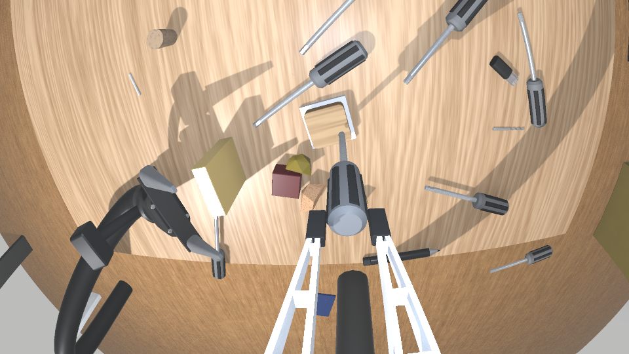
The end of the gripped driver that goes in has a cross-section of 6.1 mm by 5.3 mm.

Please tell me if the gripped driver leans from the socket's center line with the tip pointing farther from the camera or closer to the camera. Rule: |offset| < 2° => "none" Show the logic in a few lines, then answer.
If it were straight, the gripped driver would be seen about 20° from end-on
It's seen about 20° from end-on
Its tail end leans 20 - 20 = 0°
Answer: none
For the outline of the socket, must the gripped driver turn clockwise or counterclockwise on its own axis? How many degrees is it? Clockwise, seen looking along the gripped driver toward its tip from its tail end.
Unclear from this view: somewhere between 20° clockwise and 22° counterclockwise. A closer look or another angle would help.
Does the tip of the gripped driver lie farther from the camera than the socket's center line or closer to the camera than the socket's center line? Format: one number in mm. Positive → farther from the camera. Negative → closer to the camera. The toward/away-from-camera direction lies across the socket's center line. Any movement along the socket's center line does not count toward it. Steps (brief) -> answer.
Tip at (341, 133), socket at (341, 134)
Gap along the axis ≈ 9.3 mm
Pushed straight in, it lands at (341, 130)
Its miss has a component of 3.6 px closer to the camera
Scale that way ≈ 0.92 px/mm
Offset = 3.6 / 0.92 = 3.9 mm
Answer: -3.9
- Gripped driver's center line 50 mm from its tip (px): (343, 155)
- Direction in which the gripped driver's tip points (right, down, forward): [0.07, -0.49, 0.87]
